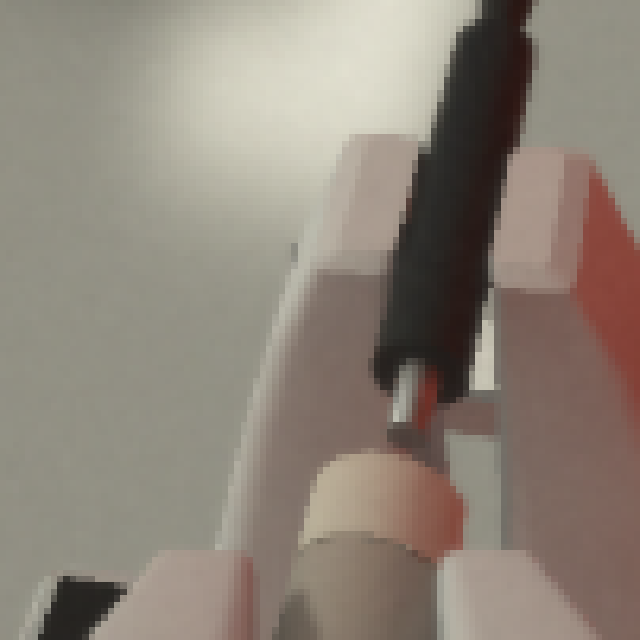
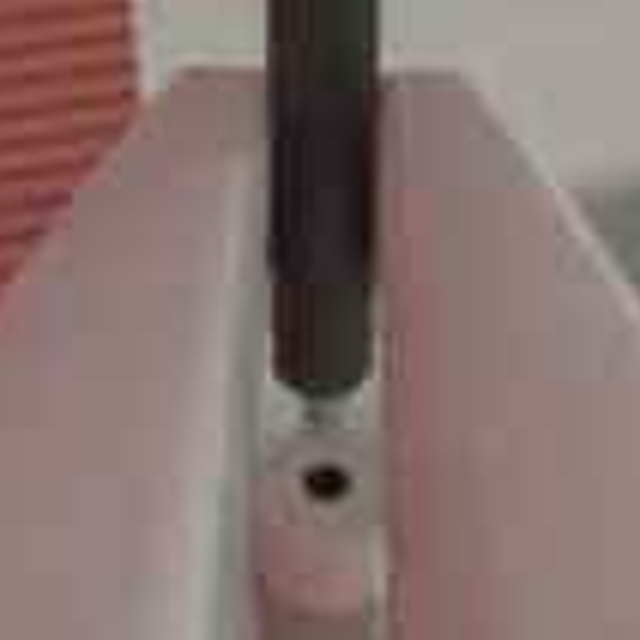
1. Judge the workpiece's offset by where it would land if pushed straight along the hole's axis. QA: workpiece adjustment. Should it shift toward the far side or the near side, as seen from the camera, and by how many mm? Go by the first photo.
Far side, 1.4 mm

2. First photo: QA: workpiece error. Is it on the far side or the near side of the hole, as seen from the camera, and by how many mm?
Near side, 1.4 mm

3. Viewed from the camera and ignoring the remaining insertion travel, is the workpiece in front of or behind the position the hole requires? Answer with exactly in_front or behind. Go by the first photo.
in_front
